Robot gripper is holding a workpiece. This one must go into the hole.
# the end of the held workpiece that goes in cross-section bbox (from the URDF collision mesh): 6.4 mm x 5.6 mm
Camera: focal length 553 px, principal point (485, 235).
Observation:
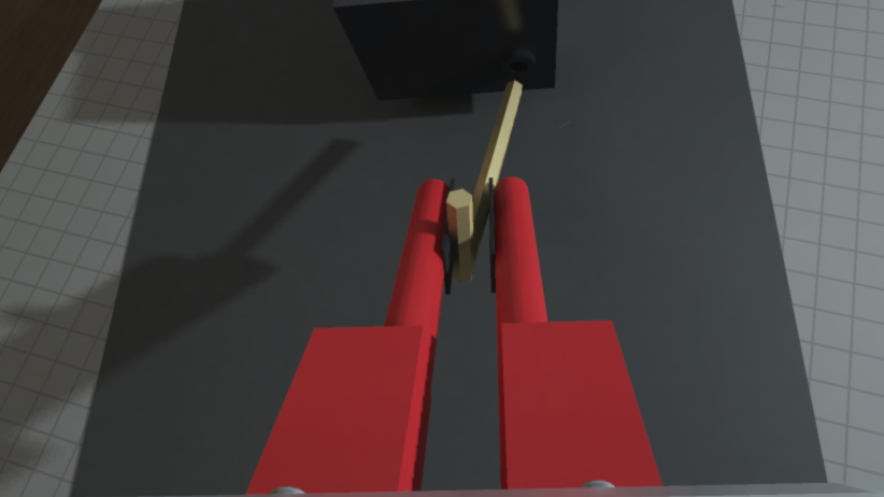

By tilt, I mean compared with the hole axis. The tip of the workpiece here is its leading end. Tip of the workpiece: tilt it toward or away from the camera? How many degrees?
Toward, 19°

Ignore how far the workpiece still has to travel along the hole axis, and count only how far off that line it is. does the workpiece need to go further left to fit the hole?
no

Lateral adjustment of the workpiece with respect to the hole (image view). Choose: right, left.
Right

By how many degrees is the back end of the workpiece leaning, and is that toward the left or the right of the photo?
11°, toward the left.

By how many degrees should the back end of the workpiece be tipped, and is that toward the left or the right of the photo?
11°, toward the right.
